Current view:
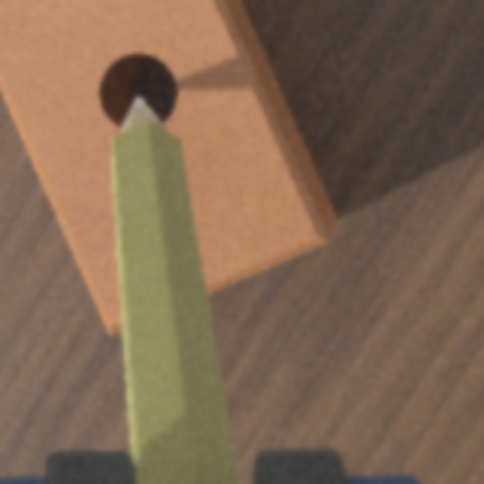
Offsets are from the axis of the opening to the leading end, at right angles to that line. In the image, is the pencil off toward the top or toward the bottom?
Bottom
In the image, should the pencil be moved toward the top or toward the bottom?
Top
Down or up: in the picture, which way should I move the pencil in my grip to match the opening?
up
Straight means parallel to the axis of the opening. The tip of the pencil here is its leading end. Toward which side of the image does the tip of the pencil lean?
Left
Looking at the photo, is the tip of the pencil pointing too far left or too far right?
It's pointing too far left.
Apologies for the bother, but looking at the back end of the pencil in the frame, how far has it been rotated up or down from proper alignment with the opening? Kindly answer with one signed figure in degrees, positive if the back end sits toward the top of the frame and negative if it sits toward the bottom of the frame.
-18°
